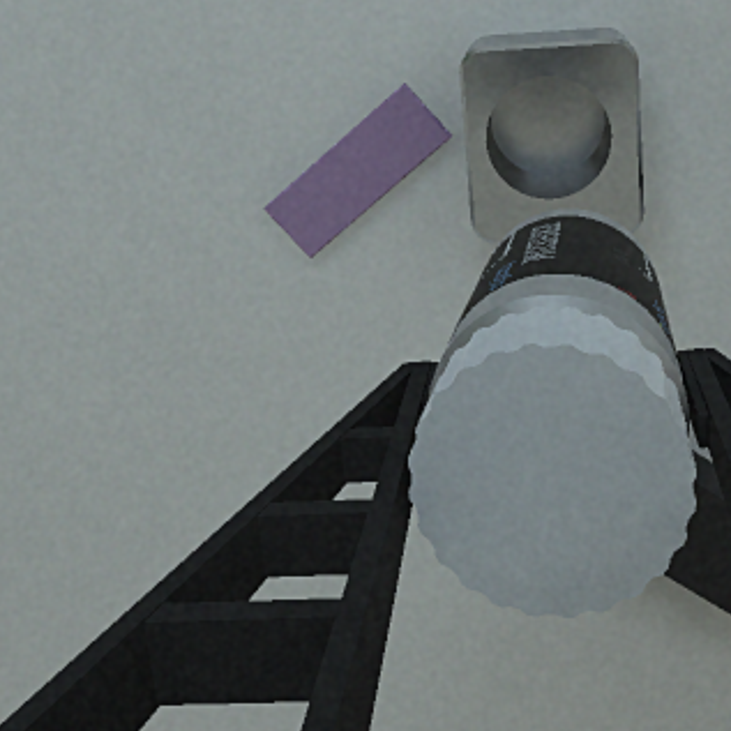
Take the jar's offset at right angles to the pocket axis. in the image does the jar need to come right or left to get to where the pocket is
left
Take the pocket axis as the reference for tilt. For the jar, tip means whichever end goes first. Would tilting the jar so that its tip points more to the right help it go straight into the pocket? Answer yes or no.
no
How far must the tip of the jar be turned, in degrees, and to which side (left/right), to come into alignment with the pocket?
3 degrees, left
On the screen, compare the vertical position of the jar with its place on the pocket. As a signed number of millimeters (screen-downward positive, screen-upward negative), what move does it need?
-6.0 mm
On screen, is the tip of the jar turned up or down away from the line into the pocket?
down
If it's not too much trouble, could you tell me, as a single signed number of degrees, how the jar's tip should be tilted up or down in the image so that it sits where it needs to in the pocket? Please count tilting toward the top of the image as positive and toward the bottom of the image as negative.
+6°
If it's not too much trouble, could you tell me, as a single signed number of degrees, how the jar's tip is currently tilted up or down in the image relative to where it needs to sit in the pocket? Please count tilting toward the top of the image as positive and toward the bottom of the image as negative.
-6°
